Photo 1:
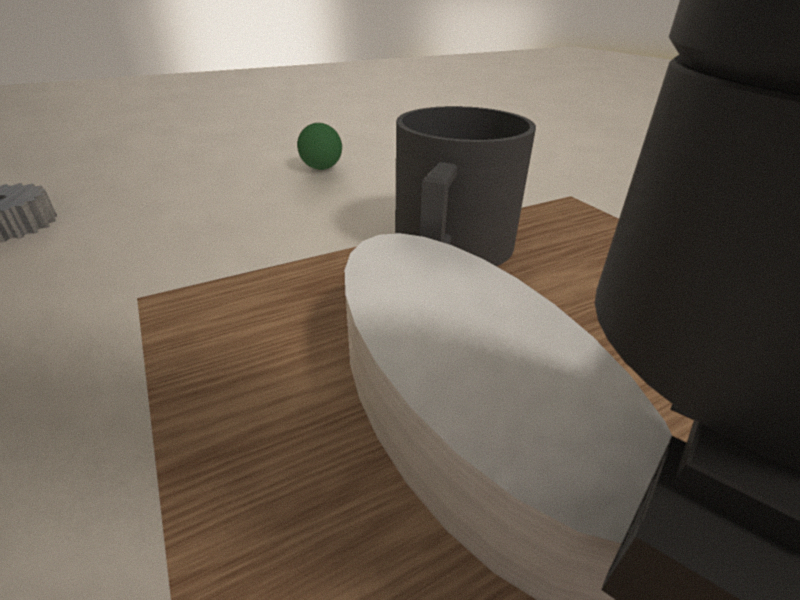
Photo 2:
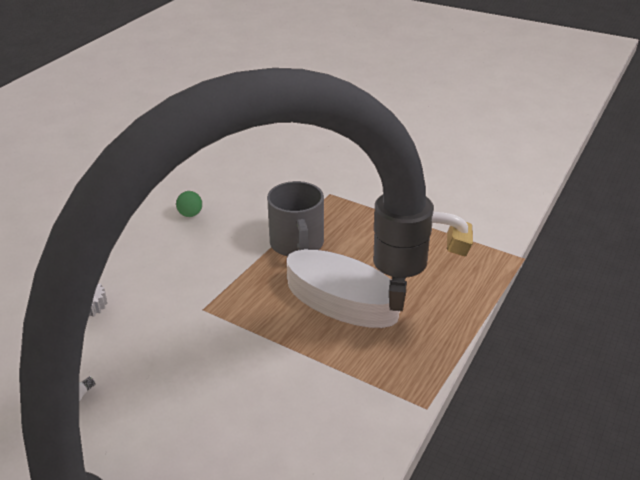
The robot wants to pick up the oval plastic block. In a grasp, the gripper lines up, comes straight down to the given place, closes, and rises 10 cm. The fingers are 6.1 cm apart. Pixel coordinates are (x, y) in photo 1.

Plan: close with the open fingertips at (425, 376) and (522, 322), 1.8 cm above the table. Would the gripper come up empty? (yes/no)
yes
